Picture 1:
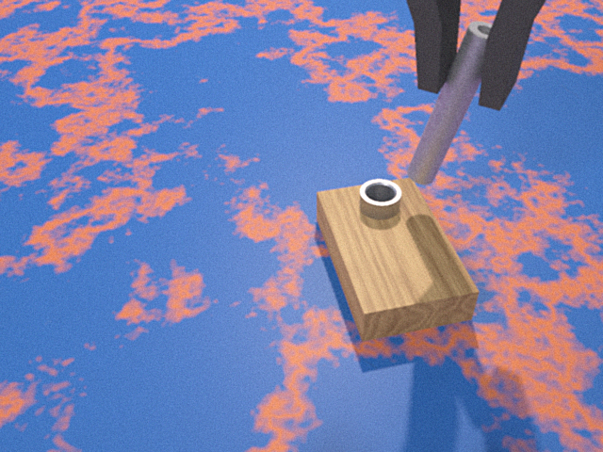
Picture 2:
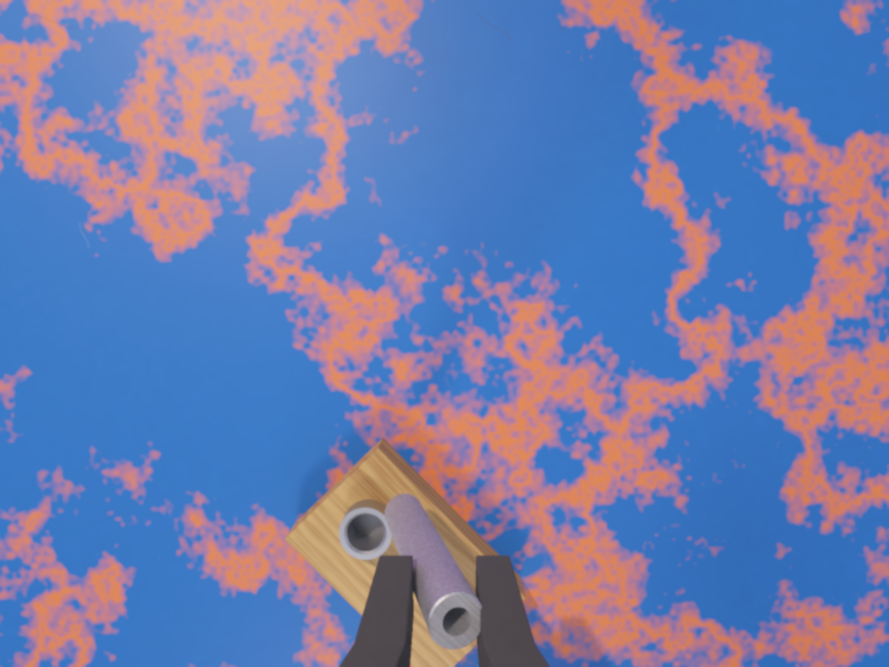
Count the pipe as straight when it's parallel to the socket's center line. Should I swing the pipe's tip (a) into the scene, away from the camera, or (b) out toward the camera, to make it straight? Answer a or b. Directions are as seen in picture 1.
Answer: b

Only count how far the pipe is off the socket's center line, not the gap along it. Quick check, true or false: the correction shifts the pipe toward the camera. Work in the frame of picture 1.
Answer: True

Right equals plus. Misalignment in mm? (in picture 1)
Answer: 15.2 mm

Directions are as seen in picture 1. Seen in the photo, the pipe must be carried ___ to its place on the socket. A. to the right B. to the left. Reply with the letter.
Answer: B

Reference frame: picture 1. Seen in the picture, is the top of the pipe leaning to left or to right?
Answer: right
